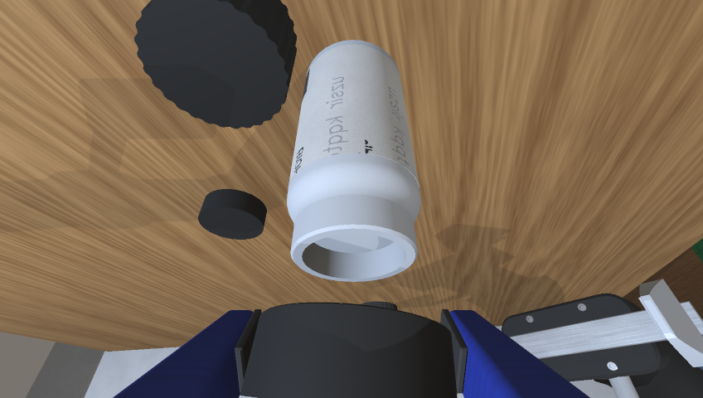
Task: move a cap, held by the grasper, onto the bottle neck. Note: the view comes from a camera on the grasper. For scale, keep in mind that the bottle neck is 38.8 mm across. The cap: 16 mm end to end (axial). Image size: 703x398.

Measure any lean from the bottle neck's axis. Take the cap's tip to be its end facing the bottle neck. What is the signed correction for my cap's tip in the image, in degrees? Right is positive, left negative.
-5°

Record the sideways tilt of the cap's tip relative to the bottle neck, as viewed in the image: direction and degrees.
Right, 5°

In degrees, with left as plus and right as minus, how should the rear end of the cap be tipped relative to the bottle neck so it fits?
-5°

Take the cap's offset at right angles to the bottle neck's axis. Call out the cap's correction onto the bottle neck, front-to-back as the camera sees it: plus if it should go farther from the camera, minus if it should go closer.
+6.9 mm

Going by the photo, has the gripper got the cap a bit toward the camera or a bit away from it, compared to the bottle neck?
A bit toward the camera, 6.9 mm.

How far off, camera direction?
6.9 mm too close to the camera.
